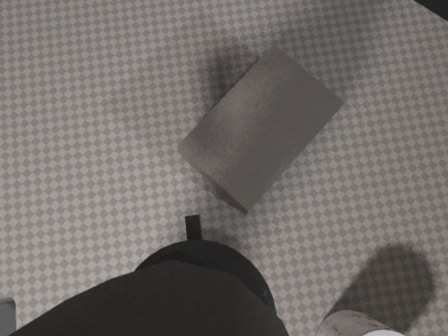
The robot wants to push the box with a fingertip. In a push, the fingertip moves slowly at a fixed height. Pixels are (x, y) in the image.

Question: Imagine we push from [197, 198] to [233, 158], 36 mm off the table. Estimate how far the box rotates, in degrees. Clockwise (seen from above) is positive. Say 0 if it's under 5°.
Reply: 0
